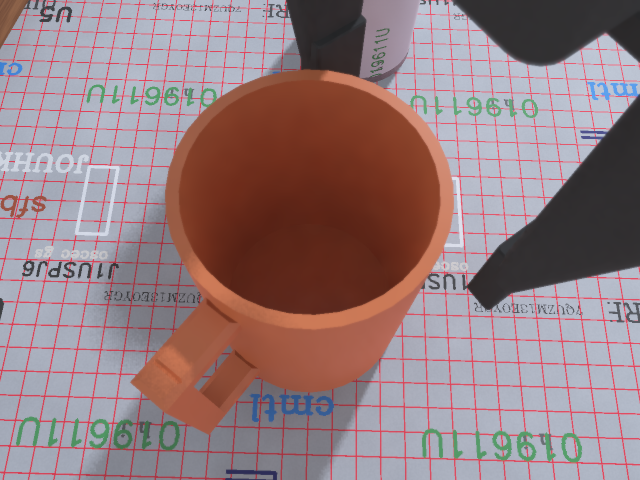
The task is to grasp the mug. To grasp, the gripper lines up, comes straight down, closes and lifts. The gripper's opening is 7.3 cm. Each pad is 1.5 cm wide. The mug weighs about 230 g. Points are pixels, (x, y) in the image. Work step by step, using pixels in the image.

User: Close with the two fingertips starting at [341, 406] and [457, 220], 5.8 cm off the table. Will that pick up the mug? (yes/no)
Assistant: Way in: clear.
The fingers overlap it by 4.6 cm from their tips.
They meet a corner or a slope.
That's too steep for friction to hold.
Answer: no
